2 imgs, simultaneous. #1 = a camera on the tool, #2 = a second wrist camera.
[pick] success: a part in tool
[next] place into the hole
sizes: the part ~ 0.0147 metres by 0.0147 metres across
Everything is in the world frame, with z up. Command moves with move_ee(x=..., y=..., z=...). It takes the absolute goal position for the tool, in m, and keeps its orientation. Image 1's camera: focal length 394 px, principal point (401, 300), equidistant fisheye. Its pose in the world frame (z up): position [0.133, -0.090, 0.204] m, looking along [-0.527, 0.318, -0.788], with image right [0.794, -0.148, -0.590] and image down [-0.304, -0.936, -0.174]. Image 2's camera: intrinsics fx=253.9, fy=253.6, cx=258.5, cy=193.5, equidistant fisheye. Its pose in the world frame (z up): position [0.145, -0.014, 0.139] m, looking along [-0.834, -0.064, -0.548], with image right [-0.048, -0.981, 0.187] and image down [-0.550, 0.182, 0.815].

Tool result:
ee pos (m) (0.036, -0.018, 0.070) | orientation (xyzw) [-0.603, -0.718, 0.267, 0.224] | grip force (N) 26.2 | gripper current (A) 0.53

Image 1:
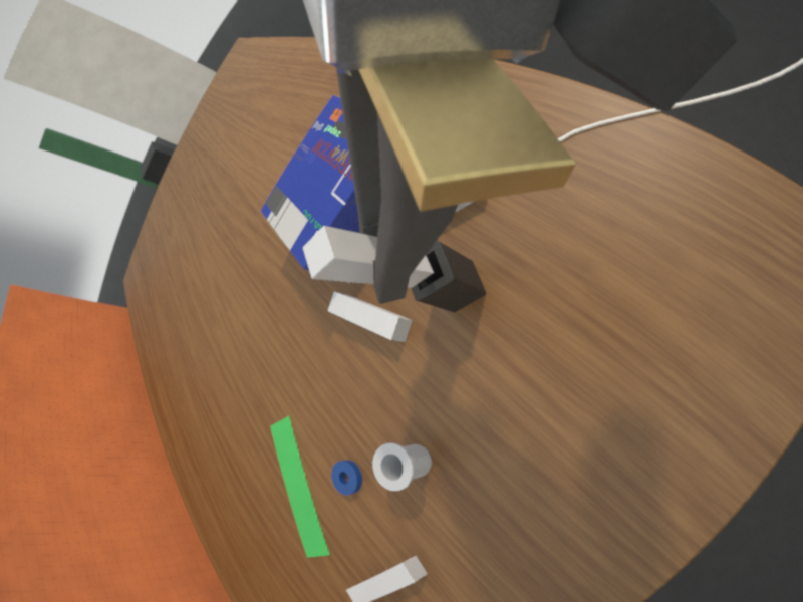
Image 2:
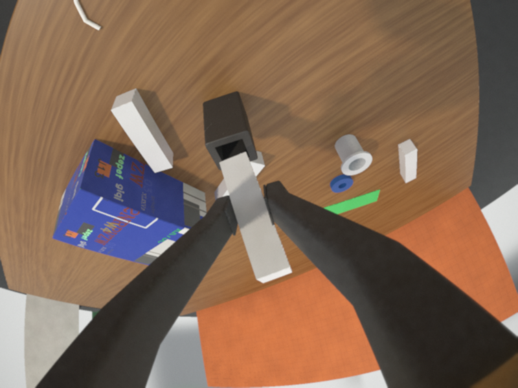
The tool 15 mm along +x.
move_ee(x=0.051, y=-0.018, z=0.070)
